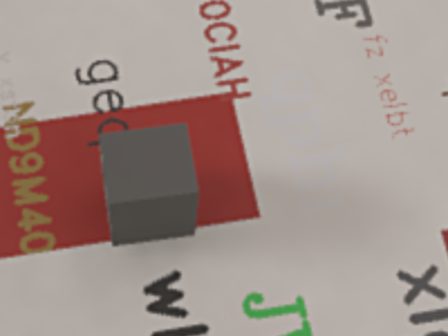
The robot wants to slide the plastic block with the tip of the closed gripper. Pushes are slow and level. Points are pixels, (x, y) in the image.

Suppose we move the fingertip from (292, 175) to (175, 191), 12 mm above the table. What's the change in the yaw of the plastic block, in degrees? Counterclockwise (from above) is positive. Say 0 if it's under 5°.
0
